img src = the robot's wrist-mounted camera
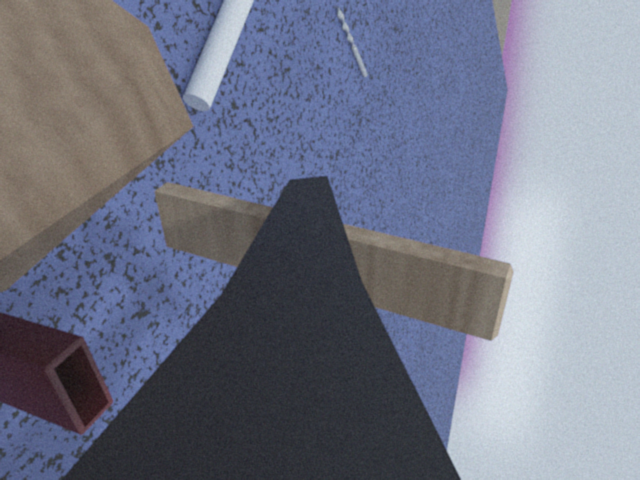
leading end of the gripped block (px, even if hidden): (163, 214)
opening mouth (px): (83, 386)
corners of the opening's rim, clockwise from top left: (53, 368), (81, 344), (109, 402), (84, 427)
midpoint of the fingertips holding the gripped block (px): (317, 240)
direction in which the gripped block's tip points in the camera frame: [-0.91, -0.23, 0.36]
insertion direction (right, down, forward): [-0.90, -0.14, 0.42]
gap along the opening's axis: 2.0 mm
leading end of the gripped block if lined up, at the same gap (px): (90, 389)
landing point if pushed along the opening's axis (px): (157, 213)

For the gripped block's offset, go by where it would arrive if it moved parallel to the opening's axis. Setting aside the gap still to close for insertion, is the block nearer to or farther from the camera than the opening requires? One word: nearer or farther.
farther

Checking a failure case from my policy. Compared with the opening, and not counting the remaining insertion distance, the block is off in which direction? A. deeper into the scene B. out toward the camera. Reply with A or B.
A

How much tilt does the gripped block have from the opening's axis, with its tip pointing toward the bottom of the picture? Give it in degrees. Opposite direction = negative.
-4

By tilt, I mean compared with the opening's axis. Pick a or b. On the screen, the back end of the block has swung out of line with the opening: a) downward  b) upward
a

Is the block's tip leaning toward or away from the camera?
It's leaning toward the camera.

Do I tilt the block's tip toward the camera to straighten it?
No.
